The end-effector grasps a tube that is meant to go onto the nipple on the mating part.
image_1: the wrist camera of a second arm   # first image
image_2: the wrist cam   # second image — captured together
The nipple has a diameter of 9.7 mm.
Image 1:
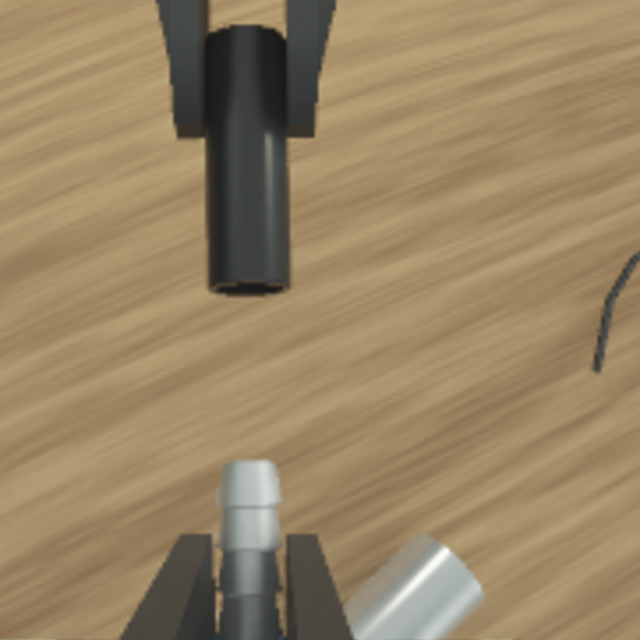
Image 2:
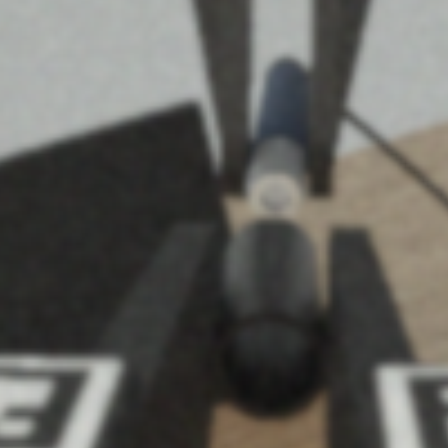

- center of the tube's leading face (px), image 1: (249, 289)
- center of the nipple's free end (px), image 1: (249, 462)
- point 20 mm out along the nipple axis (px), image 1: (249, 324)
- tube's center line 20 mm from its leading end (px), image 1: (247, 161)
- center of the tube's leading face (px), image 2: (272, 260)
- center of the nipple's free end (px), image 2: (275, 197)
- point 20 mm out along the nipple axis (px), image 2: (272, 230)
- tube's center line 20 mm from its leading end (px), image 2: (271, 307)
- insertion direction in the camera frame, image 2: [-0.01, -0.25, 0.97]
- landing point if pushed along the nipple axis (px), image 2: (276, 214)
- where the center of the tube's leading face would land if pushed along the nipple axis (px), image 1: (249, 462)
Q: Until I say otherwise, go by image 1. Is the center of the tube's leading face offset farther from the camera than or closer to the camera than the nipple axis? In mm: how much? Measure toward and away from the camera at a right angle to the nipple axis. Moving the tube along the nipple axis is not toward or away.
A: 2.8 mm farther
